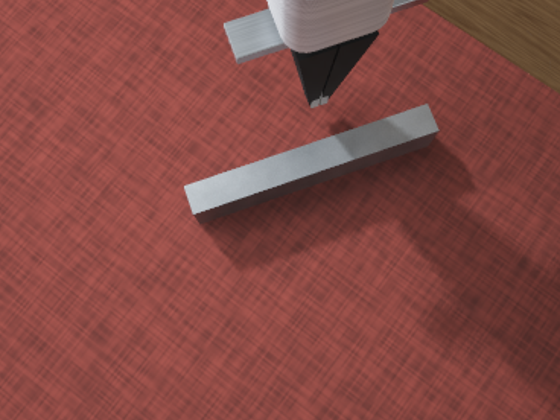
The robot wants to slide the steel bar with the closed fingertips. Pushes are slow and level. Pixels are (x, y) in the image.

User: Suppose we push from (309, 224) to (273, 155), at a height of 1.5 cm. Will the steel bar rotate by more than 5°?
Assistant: Yes
